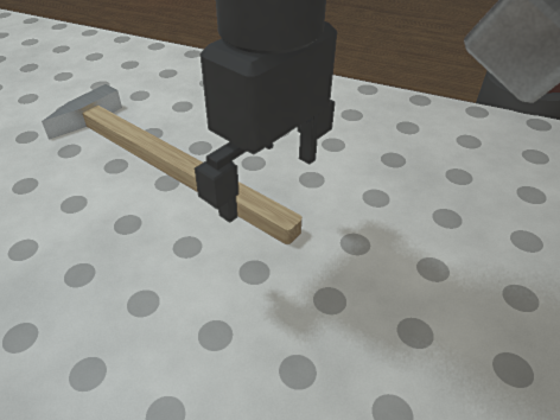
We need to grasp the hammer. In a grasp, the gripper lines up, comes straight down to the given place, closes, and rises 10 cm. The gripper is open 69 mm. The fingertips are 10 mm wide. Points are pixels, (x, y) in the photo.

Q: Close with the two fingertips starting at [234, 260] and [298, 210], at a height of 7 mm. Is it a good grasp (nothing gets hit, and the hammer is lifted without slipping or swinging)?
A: No.
